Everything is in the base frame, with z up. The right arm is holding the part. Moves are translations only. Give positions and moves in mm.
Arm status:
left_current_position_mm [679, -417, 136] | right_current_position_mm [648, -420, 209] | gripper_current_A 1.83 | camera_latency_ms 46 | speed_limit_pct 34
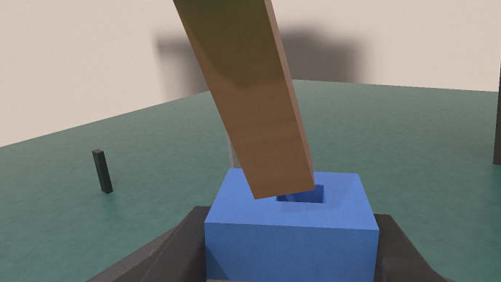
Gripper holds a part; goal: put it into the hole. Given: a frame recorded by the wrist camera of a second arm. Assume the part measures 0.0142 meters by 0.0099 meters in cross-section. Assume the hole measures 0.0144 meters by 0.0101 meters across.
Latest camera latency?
46 ms
